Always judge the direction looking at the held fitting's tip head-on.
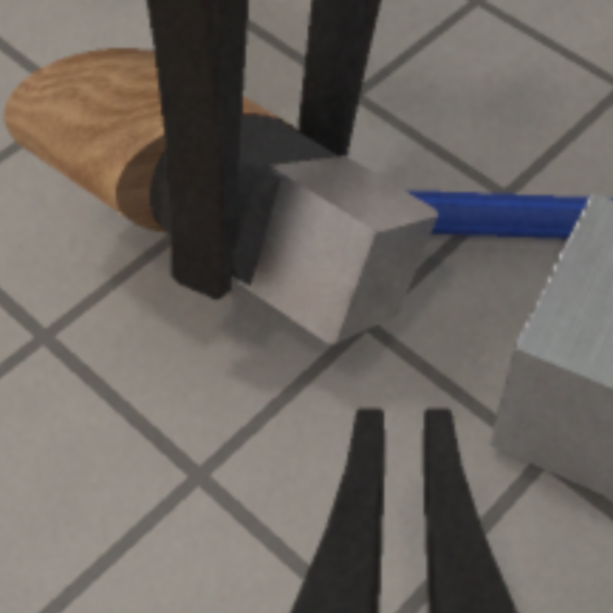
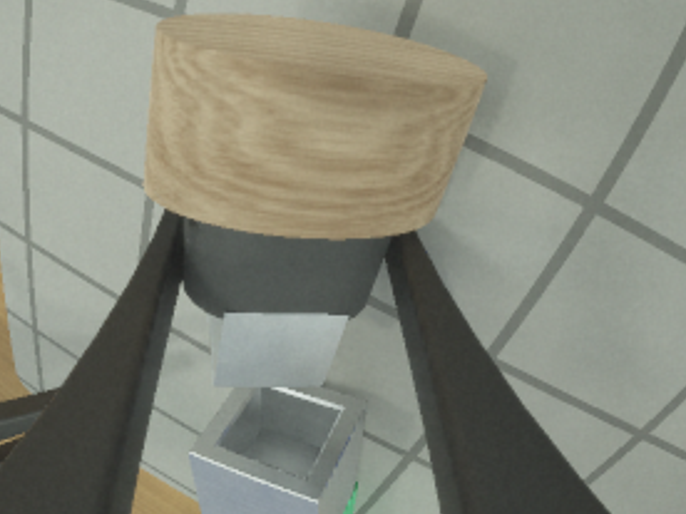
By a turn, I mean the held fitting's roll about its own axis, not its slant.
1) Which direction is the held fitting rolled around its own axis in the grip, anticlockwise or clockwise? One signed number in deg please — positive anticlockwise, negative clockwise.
-9
